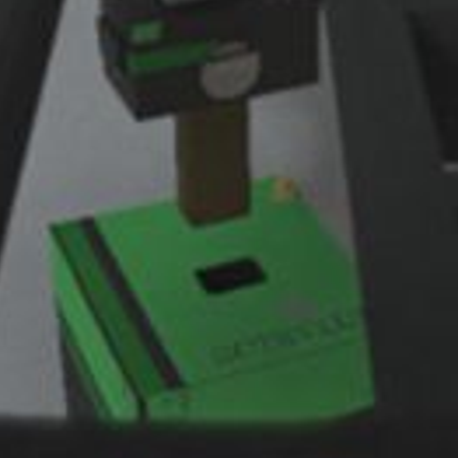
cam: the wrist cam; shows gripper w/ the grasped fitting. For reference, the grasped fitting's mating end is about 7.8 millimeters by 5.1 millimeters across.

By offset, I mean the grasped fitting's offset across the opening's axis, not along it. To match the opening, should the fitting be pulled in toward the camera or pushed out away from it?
Pushed out
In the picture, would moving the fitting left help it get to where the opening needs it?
No
